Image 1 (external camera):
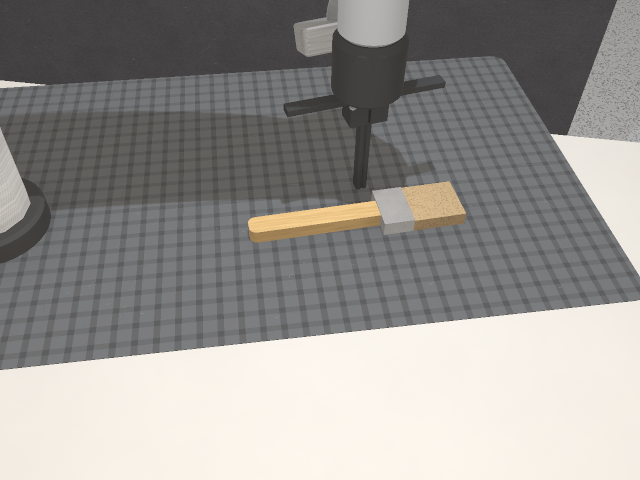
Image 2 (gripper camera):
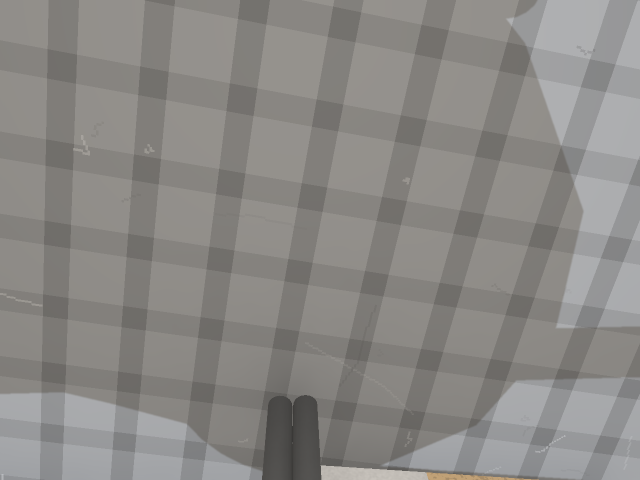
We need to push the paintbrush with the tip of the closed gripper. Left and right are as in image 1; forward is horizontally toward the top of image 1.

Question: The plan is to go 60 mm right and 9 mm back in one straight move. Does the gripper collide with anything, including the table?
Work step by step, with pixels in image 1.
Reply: Path of the gripper's tip: (359, 185) to (427, 192)
Height above the table: 5 mm to 5 mm
After 34 mm, a finger hits the paintbrush at (397, 187).
Answer: Yes.
